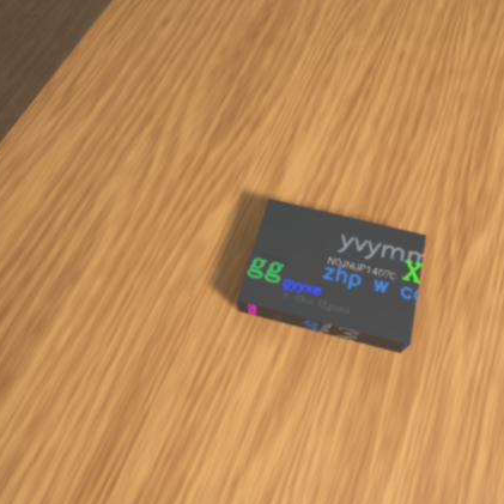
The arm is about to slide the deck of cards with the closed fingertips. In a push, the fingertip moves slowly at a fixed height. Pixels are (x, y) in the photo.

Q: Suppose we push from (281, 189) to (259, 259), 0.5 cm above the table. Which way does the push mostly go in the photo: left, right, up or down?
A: down

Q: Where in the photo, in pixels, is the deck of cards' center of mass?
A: (332, 273)

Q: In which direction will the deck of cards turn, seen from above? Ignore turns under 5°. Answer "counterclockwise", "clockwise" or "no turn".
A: counterclockwise
